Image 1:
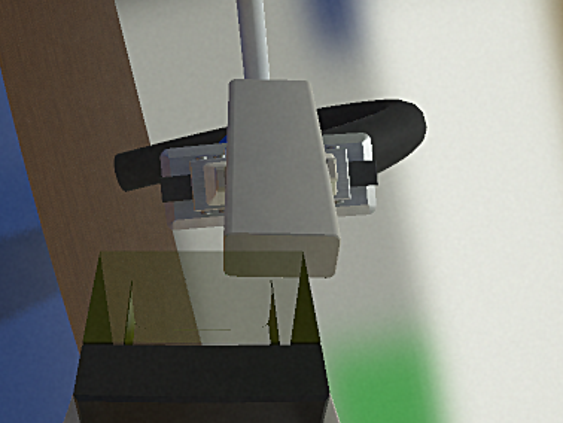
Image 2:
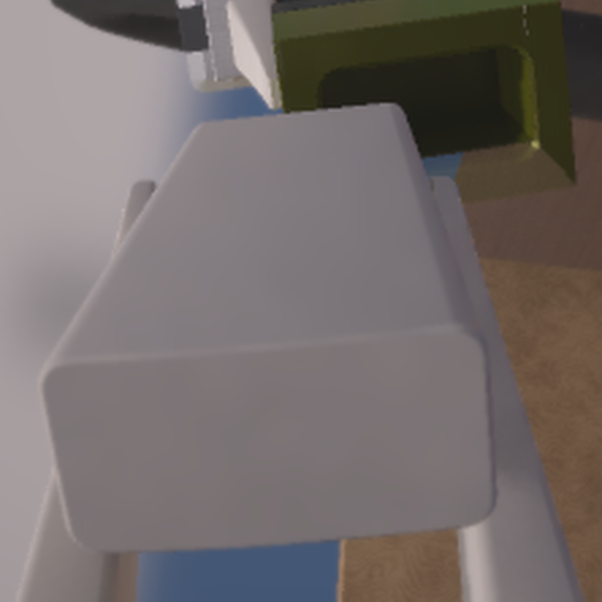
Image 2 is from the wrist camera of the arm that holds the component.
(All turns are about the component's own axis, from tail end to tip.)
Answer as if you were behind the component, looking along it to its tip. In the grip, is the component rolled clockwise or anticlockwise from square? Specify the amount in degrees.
anticlockwise, 6°

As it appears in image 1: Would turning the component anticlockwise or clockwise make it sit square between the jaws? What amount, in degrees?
anticlockwise, 6°

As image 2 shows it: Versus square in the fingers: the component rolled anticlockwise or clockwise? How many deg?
anticlockwise, 6°

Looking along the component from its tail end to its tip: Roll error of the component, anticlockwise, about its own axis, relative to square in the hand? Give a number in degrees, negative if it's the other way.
6

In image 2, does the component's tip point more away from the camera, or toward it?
away
